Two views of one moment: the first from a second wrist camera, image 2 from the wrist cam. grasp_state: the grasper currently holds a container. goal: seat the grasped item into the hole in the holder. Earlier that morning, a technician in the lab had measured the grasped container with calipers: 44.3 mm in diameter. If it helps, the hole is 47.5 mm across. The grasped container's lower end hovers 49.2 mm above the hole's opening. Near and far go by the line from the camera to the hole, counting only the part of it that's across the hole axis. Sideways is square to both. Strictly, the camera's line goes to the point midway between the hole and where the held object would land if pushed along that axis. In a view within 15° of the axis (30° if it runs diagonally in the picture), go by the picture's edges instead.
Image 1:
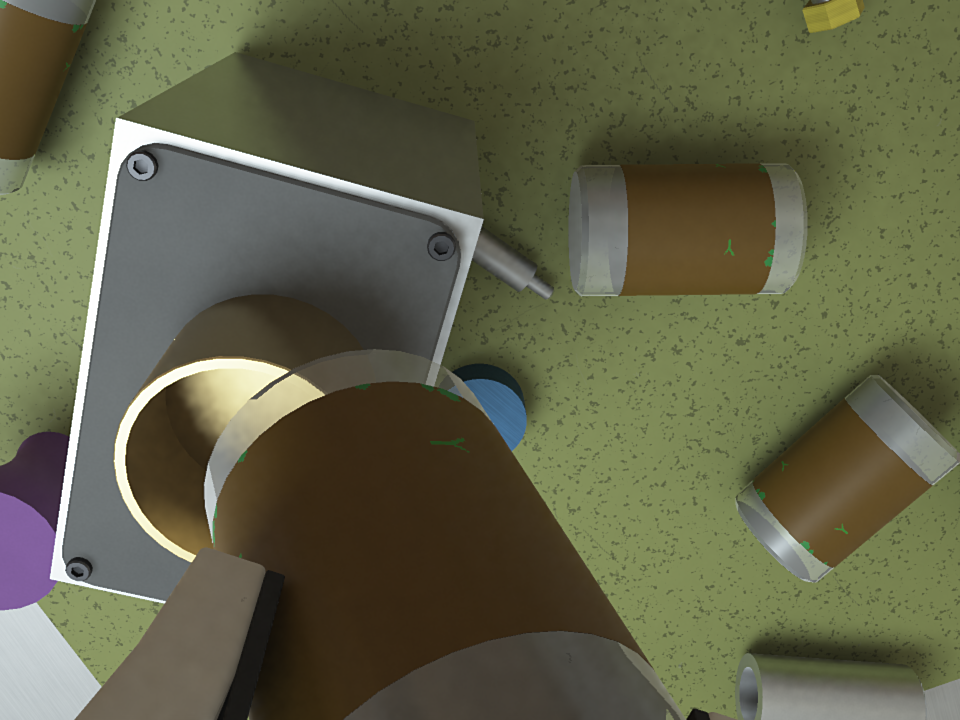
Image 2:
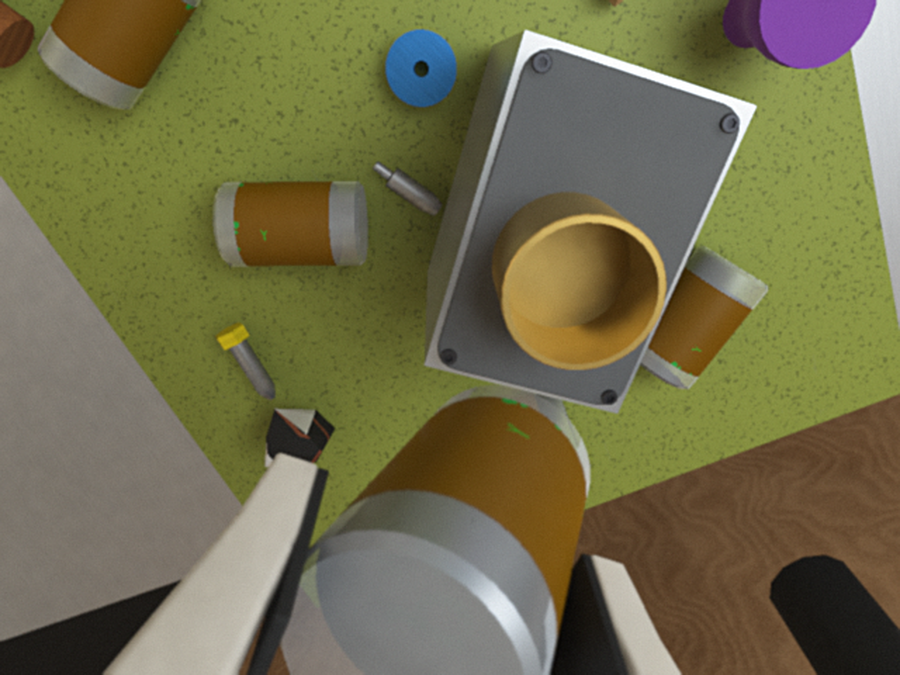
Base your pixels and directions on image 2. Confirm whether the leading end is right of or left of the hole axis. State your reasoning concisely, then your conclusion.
Leading end at [504, 463], hole at [584, 296]
Gap along the axis ≈ 49.2 mm
Pushed straight in, it lands at [489, 377]
Its miss has a component of 116.9 px left
Scale that way ≈ 3.1 px/mm
Offset = 116.9 / 3.1 = 37.7 mm
Final answer: left
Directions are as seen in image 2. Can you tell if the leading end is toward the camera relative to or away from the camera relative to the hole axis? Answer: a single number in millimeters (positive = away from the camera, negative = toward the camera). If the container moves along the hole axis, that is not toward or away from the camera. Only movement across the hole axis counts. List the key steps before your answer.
Image 2: leading end at [504, 463], hole at [584, 296]
Image 1: leading end at [350, 468], hole at [239, 471]
Let g be the gap along the axis, d the offset away from image 2's camera, and s the offset to the right in image 2
s ≈ -37.7 mm
In image 2 it looks 25.4 mm out along the axis: 0.4 g + 0.89 d + 0.21 s = 25.4
In image 1 it looks -6.1 mm out along the axis: 0.53 g - 0.59 d + 0.61 s = -6.1
Solving: g = 49.0 mm, d = 15.4 mm
Final answer: 15.4
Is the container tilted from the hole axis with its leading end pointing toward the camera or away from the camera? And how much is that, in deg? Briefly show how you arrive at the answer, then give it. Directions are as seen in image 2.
Leading end at [504, 463]
50 mm back along its center line: [444, 578]
If it were straight, that would be at [532, 619]
The difference has a component of 52.6 px toward the camera
At about 4.15 px/mm, that's 52.6 / 4.15 = 12.7 mm
Its tail end leans asin(12.7 / 50) = 15° that way, so its leading end points away from the camera
Final answer: 15 degrees away
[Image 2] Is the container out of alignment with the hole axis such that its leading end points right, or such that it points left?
right
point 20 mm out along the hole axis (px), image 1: [219, 523]
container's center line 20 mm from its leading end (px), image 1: [385, 553]
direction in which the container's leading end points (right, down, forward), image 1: [-0.35, -0.50, 0.79]
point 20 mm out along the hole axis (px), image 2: [599, 320]
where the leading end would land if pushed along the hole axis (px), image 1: [374, 345]
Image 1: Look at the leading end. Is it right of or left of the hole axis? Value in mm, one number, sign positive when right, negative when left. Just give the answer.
18.3
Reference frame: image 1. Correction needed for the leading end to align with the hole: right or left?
left
